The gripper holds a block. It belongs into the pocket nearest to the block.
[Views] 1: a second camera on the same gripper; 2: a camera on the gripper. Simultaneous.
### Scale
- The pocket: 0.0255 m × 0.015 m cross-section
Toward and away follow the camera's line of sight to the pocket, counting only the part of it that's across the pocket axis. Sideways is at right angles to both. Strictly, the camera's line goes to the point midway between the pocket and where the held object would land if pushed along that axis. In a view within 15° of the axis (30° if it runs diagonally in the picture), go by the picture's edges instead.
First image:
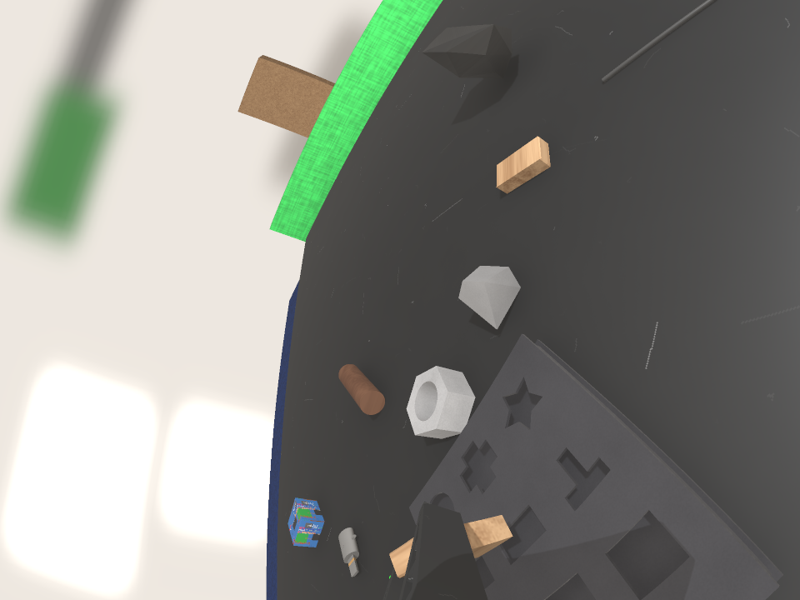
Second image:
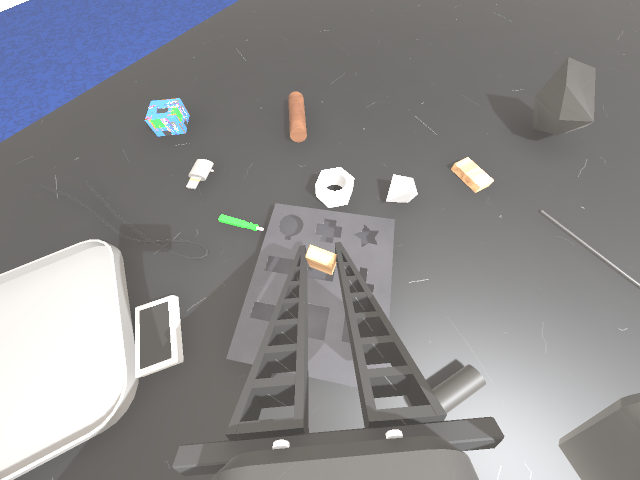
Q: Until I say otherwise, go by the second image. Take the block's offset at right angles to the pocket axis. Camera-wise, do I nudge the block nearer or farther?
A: farther
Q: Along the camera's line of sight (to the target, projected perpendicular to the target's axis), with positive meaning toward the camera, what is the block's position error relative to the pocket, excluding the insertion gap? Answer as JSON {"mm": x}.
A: {"mm": 1.1}
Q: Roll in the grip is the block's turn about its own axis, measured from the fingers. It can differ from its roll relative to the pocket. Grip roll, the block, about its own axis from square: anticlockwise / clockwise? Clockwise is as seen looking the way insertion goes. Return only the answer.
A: Clockwise
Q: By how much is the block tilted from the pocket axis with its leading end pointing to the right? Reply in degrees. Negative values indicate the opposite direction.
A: 1
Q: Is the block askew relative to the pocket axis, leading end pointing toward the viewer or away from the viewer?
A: Away
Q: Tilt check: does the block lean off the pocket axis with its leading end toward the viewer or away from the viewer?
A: Away
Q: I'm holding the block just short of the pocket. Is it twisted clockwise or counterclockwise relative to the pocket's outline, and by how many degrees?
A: Clockwise, 12 degrees.
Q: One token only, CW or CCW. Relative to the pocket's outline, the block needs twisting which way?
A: CCW
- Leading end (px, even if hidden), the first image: (491, 536)
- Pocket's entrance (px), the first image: (519, 535)
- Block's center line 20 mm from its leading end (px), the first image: (455, 546)
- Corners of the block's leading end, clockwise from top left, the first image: (472, 537), (502, 516), (512, 535), (480, 554)
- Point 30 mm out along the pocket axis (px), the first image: (466, 541)
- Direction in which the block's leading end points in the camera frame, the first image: [0.80, 0.23, 0.56]
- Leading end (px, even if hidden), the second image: (322, 265)
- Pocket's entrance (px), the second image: (320, 271)
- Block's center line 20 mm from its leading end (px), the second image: (322, 261)
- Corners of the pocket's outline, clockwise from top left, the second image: (309, 262), (335, 266), (332, 281), (305, 277)
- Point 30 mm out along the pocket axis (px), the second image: (319, 260)
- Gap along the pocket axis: 19.4 mm
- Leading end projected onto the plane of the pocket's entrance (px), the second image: (323, 272)
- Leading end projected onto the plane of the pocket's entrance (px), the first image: (524, 532)
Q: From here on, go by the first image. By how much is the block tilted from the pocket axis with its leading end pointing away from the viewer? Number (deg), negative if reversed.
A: 6
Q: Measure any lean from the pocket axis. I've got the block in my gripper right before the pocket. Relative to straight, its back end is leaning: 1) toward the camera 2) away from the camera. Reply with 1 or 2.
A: 1
